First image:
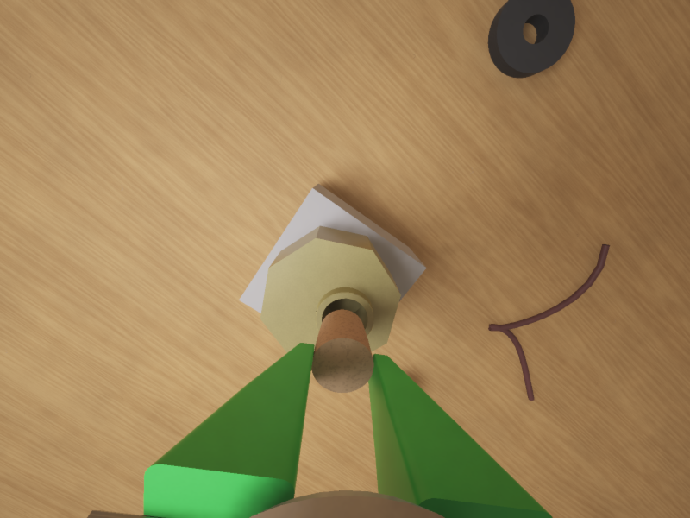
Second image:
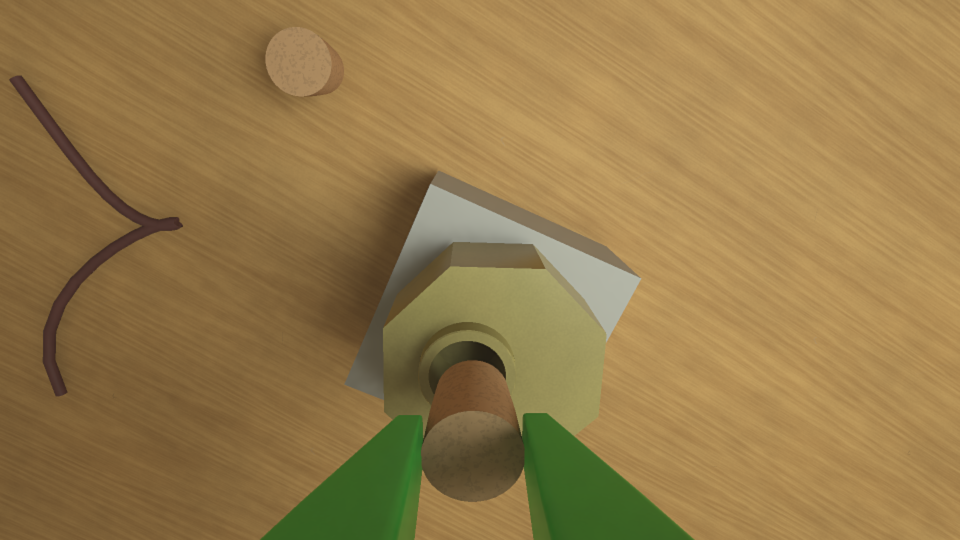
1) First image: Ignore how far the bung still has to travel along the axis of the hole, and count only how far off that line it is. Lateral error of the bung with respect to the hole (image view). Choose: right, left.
Left

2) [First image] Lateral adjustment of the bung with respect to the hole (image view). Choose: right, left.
Right

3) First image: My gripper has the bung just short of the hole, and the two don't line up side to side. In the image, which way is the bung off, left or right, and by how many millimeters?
Left, 1.5 mm
